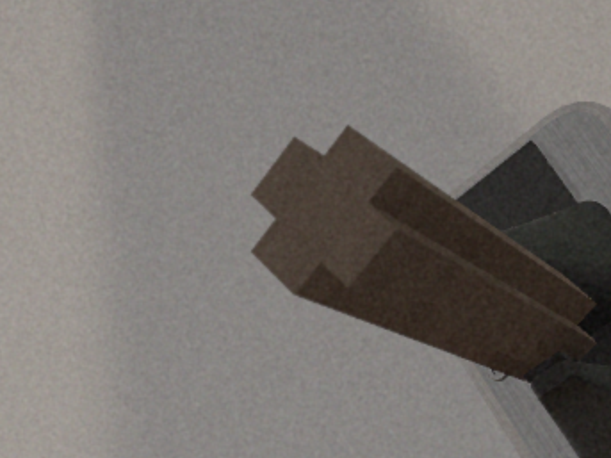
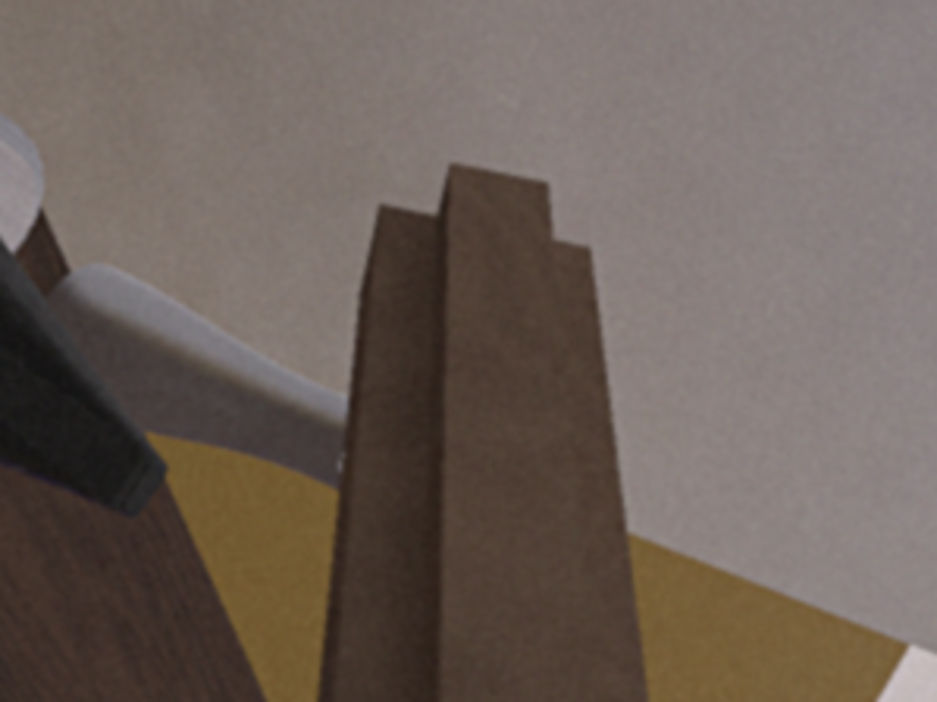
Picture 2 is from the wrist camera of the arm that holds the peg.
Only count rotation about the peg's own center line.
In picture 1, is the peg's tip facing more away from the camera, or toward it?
Toward

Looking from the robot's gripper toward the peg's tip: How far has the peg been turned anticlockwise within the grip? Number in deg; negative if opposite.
-13.5

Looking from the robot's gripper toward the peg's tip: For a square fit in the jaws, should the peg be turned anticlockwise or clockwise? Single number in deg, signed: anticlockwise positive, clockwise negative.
+13.5
